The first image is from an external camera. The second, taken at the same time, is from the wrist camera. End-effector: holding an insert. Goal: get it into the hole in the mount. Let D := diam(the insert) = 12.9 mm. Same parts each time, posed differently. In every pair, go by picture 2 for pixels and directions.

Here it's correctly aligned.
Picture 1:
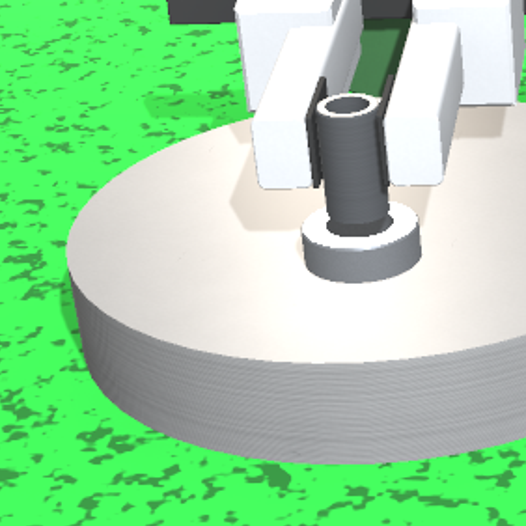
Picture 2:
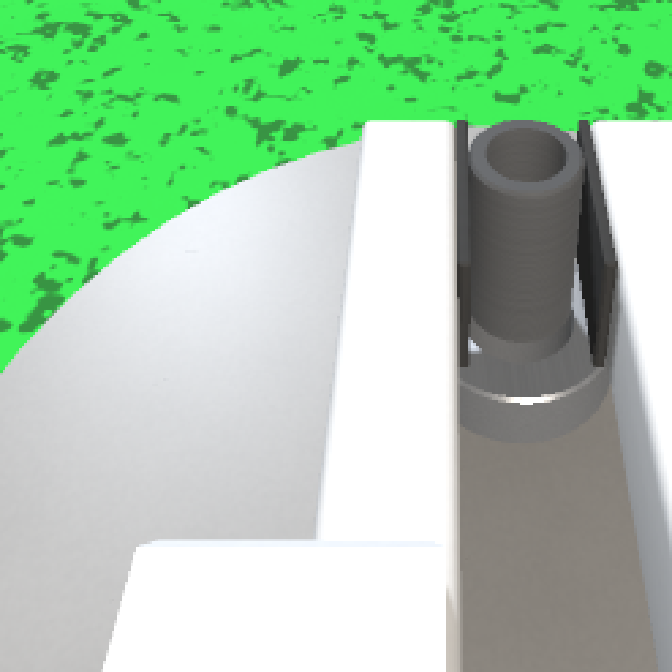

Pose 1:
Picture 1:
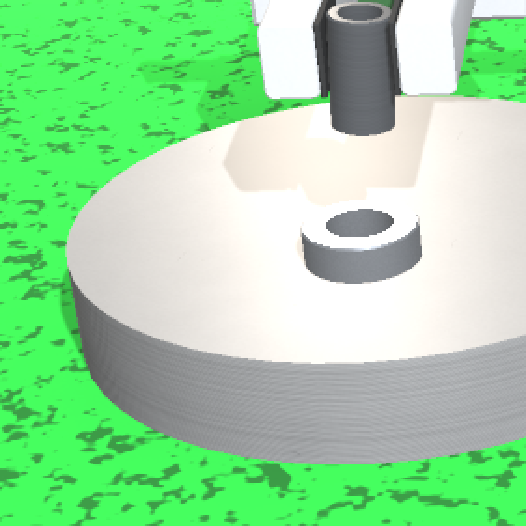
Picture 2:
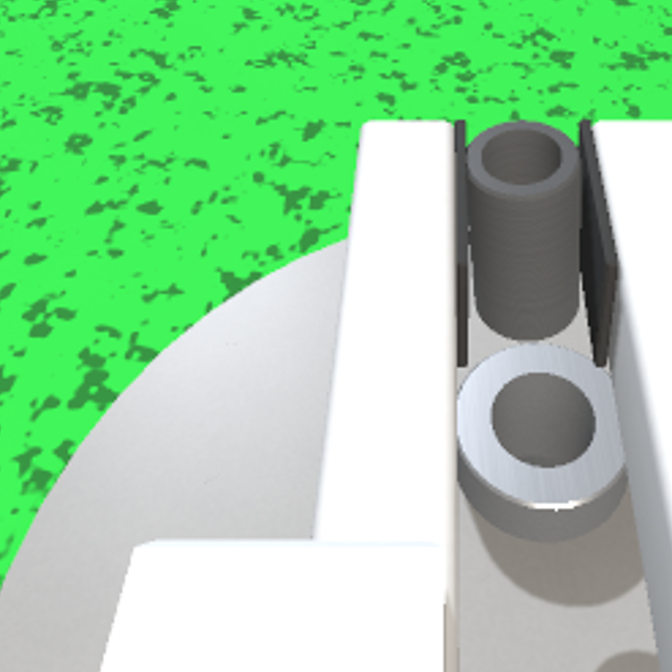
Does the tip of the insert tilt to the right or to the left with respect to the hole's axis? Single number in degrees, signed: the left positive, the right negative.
-4

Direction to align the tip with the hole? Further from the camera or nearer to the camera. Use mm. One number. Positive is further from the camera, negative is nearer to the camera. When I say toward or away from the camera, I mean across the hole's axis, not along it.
-0.6

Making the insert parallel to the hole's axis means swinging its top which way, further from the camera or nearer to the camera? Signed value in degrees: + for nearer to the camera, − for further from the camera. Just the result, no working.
-1

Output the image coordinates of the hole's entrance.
x=543, y=417

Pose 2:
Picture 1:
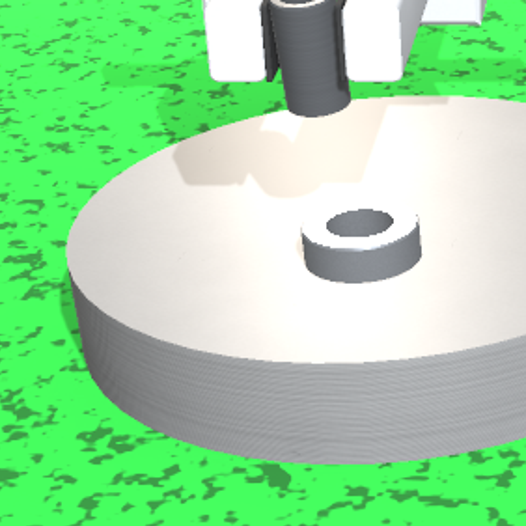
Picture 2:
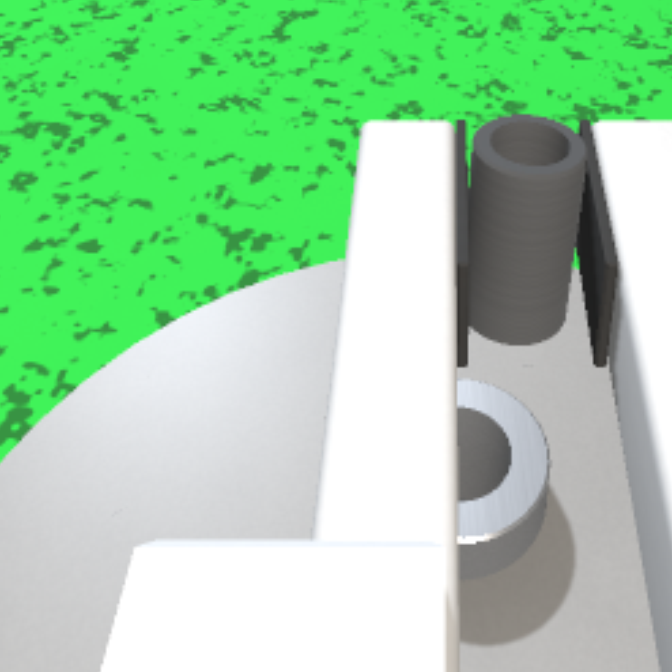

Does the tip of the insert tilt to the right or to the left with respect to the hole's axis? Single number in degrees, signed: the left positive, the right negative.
2

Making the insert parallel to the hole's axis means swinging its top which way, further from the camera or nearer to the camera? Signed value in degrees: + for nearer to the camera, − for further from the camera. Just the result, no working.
4

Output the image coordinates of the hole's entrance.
x=459, y=452

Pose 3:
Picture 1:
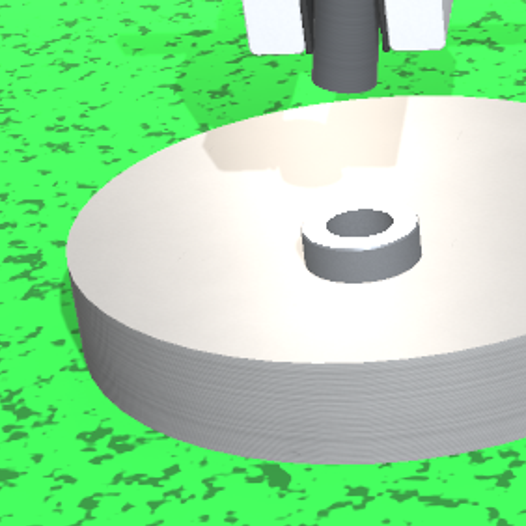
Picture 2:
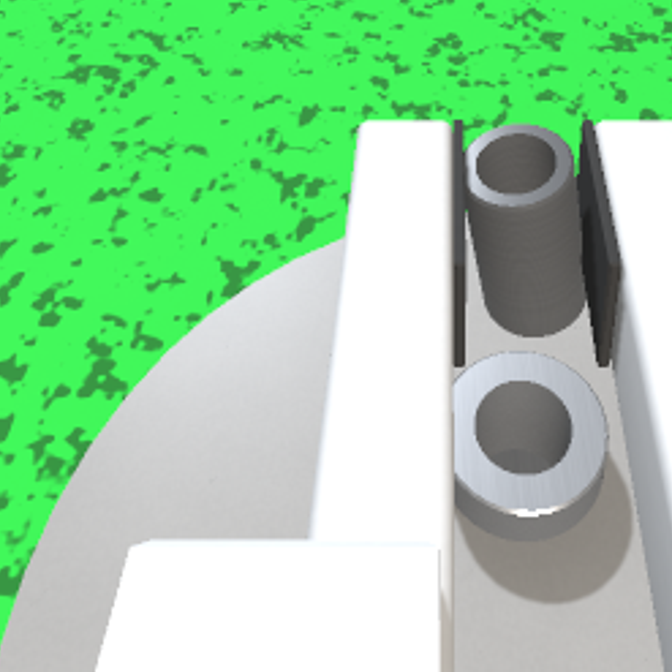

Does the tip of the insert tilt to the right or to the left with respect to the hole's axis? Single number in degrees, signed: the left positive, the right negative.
-8

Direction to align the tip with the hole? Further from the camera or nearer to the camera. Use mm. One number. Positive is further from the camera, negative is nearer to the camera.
0.1

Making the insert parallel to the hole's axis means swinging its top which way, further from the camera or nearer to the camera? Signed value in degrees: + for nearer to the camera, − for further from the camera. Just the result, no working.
-1

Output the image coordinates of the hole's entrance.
x=523, y=425
